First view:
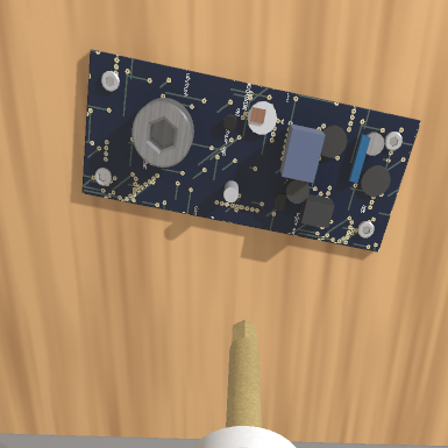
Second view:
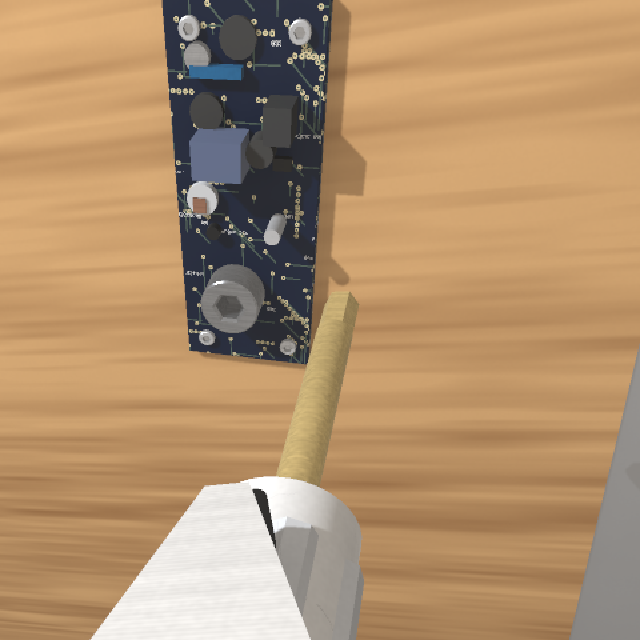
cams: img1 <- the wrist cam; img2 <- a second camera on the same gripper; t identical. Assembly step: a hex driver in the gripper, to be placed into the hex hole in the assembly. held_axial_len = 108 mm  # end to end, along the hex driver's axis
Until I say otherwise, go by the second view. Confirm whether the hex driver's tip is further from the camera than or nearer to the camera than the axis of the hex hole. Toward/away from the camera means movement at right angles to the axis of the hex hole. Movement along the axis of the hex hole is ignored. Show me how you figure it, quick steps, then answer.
Tip at (342, 303), hex hole at (228, 308)
Gap along the axis ≈ 36.4 mm
Pushed straight in, it lands at (364, 212)
Its miss has a component of 137.3 px nearer to the camera
Scale that way ≈ 4.04 px/mm
Offset = 137.3 / 4.04 = 34.0 mm
Answer: Nearer

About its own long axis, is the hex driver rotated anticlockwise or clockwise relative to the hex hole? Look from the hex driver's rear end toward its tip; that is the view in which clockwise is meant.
Anticlockwise
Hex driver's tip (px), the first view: (244, 331)
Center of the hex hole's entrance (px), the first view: (161, 135)
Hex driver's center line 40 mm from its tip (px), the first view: (243, 427)
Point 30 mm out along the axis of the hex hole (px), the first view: (145, 157)
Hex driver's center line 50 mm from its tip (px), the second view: (292, 504)
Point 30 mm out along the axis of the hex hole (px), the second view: (196, 382)
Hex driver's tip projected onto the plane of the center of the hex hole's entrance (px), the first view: (244, 276)

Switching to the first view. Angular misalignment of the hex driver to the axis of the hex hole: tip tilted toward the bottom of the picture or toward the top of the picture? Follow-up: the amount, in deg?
0°
